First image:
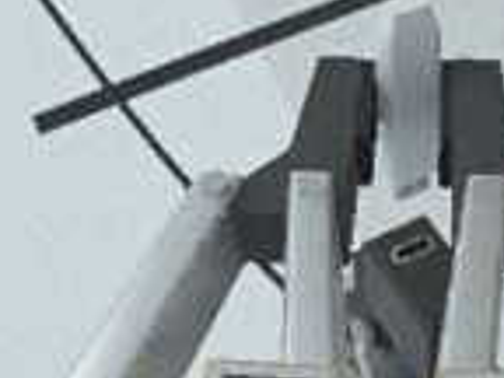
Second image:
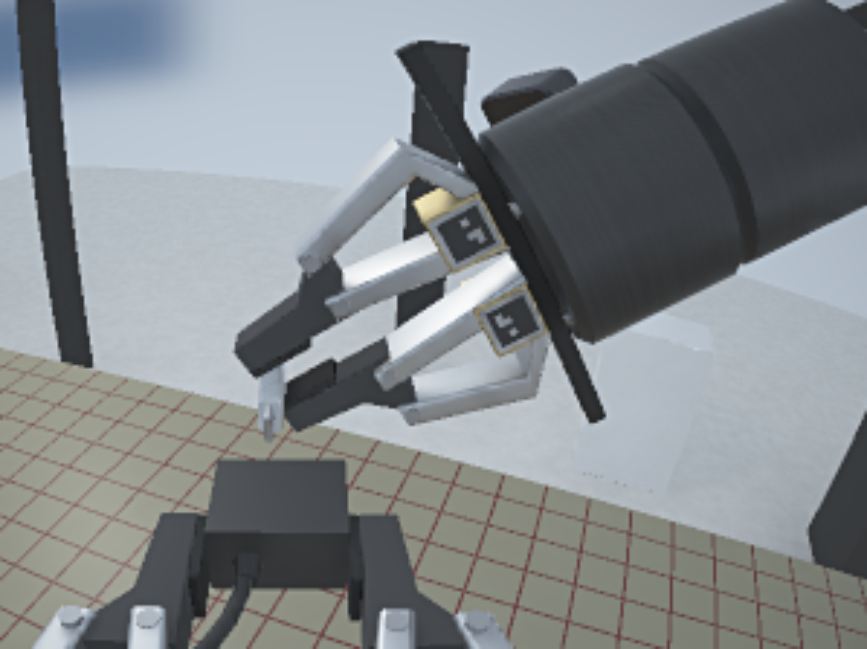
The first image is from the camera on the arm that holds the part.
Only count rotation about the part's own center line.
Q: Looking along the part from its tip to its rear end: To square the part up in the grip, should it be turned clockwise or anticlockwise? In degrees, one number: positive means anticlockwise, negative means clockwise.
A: 31
